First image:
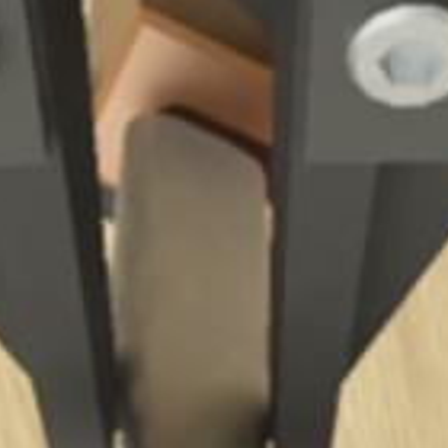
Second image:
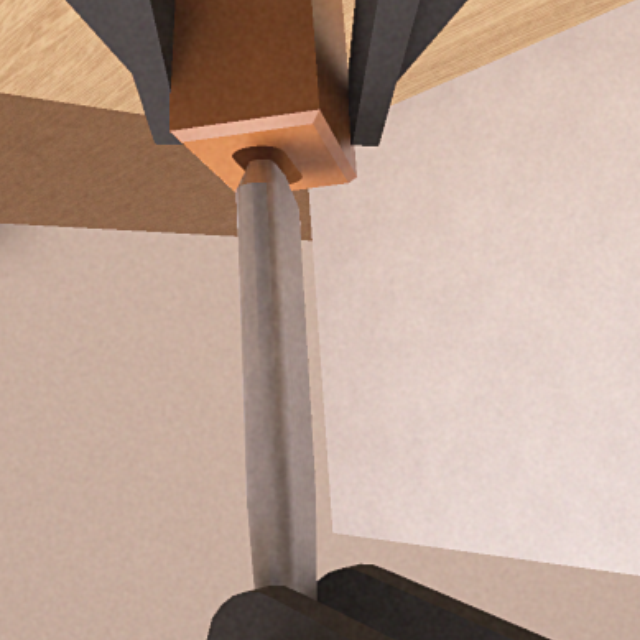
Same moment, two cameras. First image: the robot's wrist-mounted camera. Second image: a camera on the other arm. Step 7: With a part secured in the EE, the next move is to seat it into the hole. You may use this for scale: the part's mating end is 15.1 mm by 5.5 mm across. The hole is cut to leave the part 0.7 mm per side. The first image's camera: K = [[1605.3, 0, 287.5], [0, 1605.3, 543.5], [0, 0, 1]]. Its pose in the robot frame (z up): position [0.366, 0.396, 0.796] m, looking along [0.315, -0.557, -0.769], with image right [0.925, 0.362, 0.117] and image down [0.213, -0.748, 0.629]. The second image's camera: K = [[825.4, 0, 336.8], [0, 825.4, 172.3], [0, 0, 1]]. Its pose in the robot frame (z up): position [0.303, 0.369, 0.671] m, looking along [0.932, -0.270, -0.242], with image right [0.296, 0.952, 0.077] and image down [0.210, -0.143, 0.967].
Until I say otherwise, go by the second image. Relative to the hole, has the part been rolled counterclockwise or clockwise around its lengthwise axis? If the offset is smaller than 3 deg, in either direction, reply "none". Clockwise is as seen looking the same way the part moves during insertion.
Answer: none
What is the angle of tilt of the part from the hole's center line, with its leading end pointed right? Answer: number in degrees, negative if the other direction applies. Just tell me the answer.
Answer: 0
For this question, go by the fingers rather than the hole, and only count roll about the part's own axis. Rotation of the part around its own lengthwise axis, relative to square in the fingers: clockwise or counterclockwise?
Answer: Clockwise
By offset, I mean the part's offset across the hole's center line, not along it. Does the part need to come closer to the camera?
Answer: No.
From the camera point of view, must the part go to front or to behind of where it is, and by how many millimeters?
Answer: To behind, 3.4 mm
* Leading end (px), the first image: (194, 143)
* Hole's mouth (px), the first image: (220, 156)
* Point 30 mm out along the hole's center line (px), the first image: (224, 292)
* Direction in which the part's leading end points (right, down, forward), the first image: [-0.05, -0.59, 0.80]
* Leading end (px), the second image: (267, 170)
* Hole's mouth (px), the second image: (268, 167)
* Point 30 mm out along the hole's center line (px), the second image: (279, 397)
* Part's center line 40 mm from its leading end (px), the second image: (283, 500)
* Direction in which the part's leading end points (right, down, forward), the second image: [-0.07, -0.94, 0.33]
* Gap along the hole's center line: 1.7 mm
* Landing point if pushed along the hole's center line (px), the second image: (267, 158)
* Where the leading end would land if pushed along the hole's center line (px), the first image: (194, 137)
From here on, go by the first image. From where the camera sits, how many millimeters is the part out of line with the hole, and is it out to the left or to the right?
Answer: 2.7 mm, to the left
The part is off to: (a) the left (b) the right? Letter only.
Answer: a
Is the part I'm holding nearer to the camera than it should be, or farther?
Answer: It's nearer than it should be.
